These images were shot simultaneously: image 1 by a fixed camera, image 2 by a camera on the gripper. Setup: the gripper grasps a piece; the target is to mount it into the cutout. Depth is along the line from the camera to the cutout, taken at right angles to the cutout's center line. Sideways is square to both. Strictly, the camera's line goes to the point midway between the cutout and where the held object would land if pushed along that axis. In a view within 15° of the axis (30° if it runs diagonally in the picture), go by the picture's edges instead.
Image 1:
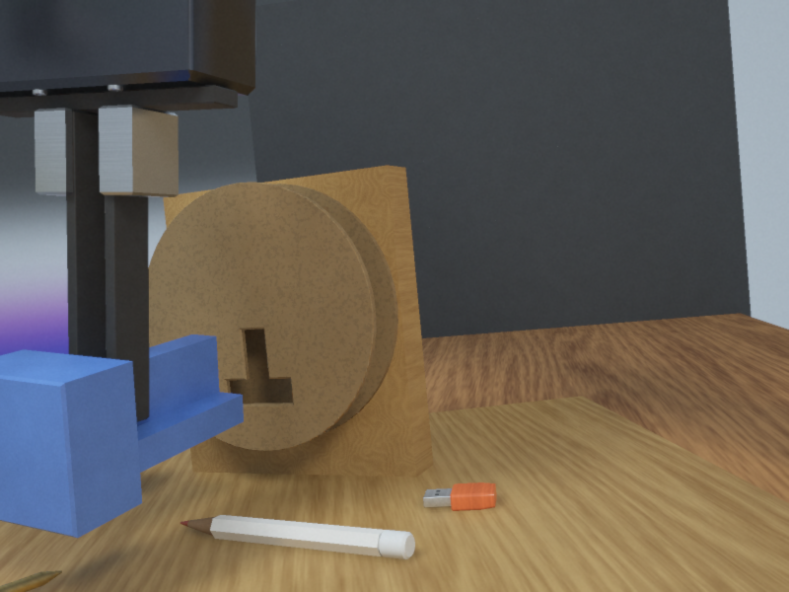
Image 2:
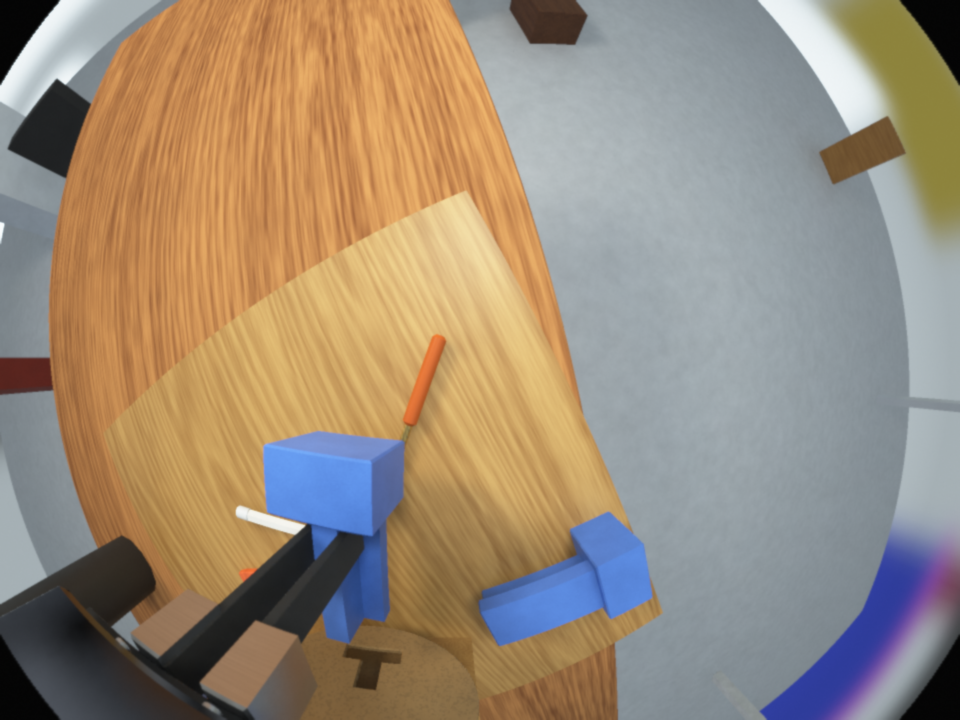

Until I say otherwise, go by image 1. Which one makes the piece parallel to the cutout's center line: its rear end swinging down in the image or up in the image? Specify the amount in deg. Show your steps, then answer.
Tip at (208, 375)
50 mm back along its center line: (129, 406)
If it were straight, that would be at (130, 398)
The difference has a component of 7.5 px down in the image
At about 2.59 px/mm, that's 7.5 / 2.59 = 2.9 mm
Its rear end leans asin(2.9 / 50) = 3° that way, so its tip points up in the image
=> 3° up

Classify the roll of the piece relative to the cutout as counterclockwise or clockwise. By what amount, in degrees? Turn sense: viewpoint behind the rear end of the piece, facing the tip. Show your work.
Across its tip, its midline runs from (205, 337) to (210, 414)
Matched to the cutout, that would run from (202, 336) to (213, 414)
So it's rolled about 7° clockwise
=> 7° clockwise

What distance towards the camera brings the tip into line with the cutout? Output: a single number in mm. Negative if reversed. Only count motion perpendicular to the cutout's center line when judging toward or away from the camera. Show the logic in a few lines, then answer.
Image 1: tip at (208, 375), cutout at (255, 367)
Image 2: tip at (350, 622), cutout at (370, 666)
Let g be the gap along the axis, d the offset away from image 1's camera, and s the offset downward in image 1
s ≈ -2.3 mm
In image 1 it looks 20.7 mm out along the axis: 0.56 g + 0.83 d = 20.7
In image 2 it looks 27.5 mm out along the axis: 0.64 g - 0.09 d + 0.77 s = 27.5
Solving: g = 45.0 mm, d = -5.4 mm
=> -5.4

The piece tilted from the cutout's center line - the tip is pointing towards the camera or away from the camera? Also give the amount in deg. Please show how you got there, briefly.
If it were straight, the piece would be seen about 37° from end-on
It's seen about 40° from end-on
Its rear end leans 40 - 37 = 3° away from the camera, so its tip points towards the camera
=> 3° towards

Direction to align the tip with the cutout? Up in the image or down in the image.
down

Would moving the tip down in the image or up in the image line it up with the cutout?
down

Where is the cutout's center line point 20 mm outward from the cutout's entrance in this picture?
(232, 374)

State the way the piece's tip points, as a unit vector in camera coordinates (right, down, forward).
[0.42, -0.15, 0.89]

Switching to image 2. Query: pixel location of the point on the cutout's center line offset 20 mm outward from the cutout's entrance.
(365, 647)

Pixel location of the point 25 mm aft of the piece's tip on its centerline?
(345, 588)

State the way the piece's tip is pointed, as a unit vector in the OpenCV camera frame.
[-0.05, 1.00, -0.07]

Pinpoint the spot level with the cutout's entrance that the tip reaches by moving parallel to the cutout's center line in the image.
(361, 669)

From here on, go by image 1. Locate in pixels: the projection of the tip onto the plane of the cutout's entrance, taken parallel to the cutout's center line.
(263, 359)
